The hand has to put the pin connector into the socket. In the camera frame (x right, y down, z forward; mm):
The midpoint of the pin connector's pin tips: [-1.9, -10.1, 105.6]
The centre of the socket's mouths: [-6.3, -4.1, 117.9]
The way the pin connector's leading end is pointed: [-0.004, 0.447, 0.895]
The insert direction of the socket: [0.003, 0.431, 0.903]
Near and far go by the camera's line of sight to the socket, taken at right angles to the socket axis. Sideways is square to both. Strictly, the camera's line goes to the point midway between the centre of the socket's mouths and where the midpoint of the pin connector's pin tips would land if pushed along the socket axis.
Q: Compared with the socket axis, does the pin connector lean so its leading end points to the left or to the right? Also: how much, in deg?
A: 0 deg
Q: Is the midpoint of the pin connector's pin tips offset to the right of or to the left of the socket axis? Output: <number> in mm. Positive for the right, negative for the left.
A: +4.5
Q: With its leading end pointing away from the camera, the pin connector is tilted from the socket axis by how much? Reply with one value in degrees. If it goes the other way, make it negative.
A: -1
